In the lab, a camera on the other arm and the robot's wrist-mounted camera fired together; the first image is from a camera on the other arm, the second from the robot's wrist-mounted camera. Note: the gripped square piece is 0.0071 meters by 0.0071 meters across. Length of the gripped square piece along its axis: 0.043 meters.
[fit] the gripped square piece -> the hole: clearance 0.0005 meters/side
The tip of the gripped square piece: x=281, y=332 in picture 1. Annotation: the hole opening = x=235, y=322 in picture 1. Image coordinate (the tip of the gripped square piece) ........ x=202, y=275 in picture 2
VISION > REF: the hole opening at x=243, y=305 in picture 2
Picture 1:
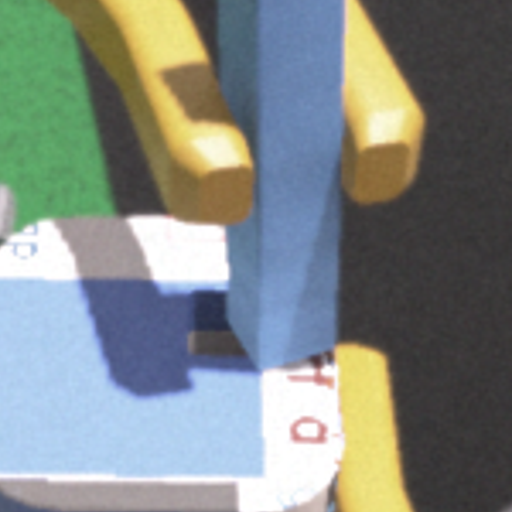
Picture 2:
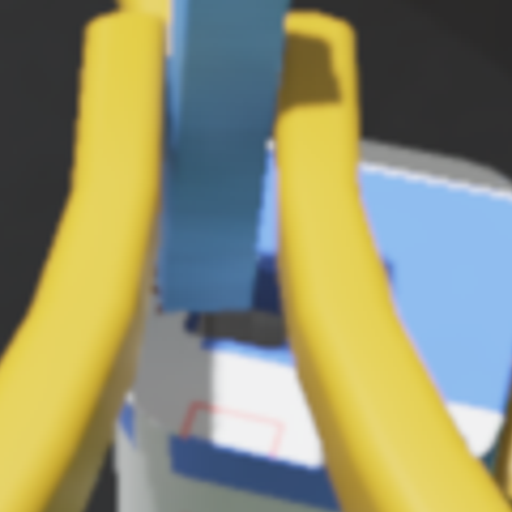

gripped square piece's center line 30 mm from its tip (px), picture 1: x=281, y=26
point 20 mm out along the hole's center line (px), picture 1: x=246, y=135
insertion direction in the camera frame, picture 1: [-0.03, 0.67, 0.74]
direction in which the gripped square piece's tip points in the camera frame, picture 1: [0.03, 0.69, 0.72]
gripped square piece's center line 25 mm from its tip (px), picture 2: x=223, y=52
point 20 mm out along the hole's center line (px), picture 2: x=249, y=122
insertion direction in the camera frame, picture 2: [-0.02, 0.73, 0.69]
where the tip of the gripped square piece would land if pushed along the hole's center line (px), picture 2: x=202, y=279
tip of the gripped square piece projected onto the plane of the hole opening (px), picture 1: x=280, y=337

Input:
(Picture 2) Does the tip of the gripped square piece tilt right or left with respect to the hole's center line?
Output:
left

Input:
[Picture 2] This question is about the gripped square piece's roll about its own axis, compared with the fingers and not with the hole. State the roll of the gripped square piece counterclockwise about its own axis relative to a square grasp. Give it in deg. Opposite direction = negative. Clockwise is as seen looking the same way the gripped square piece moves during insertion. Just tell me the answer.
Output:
+7

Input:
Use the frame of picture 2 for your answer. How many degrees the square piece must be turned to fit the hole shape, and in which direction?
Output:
22° clockwise

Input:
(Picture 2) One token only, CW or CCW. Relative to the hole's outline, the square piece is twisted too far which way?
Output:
CCW

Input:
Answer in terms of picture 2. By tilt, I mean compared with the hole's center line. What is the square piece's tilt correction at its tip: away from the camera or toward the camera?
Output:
The tip needs 3° toward the camera.

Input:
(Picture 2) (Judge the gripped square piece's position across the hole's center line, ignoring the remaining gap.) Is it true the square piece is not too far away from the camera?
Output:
No

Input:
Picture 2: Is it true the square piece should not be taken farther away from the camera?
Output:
Yes

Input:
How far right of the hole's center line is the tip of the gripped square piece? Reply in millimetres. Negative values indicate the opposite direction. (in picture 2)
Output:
-3.3

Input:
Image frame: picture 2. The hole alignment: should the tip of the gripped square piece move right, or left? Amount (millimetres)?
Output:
right, 3.3 mm
